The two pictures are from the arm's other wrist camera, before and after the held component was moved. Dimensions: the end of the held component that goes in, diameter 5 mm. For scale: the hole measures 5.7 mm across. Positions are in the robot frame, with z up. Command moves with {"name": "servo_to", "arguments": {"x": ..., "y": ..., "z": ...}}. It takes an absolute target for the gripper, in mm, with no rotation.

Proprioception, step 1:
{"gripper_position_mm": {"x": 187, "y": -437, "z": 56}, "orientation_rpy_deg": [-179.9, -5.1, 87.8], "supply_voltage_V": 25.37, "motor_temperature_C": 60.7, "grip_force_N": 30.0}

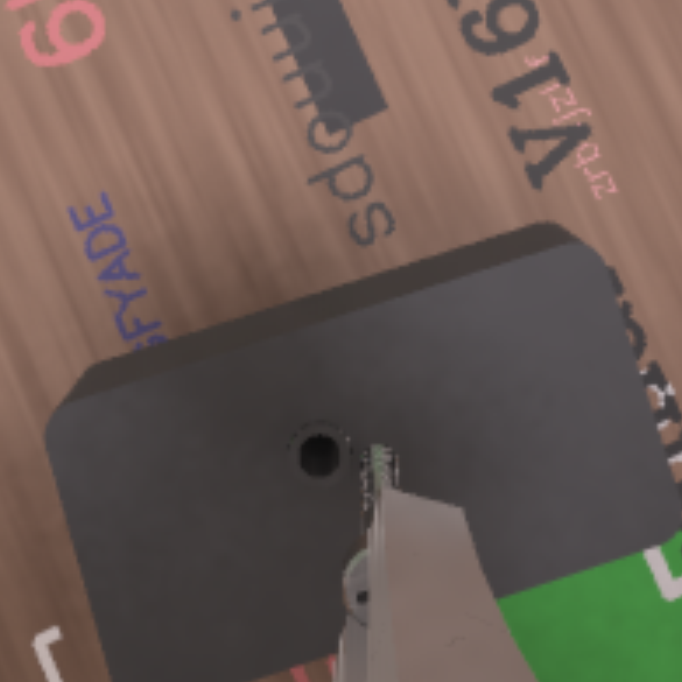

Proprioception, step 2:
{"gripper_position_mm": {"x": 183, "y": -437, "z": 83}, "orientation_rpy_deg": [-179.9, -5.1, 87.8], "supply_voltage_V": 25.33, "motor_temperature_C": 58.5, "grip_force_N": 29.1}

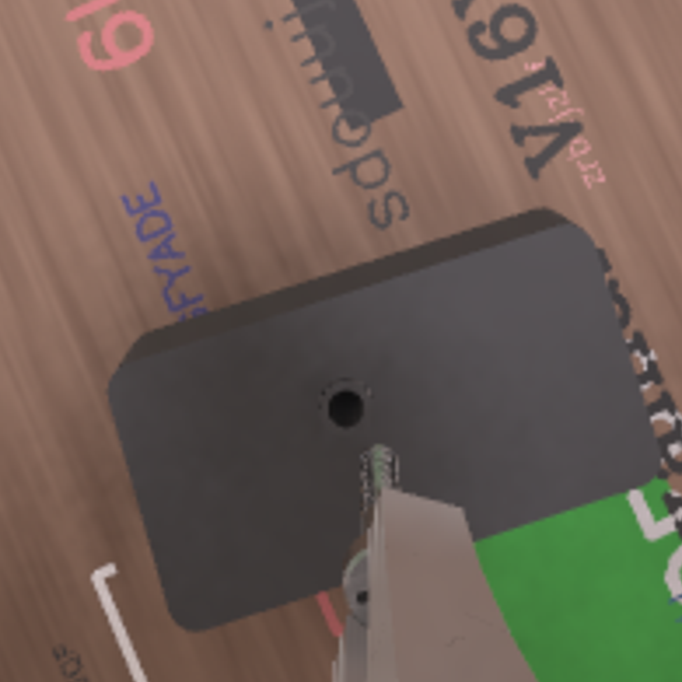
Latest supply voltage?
25.33 V
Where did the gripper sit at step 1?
{"x": 187, "y": -437, "z": 56}
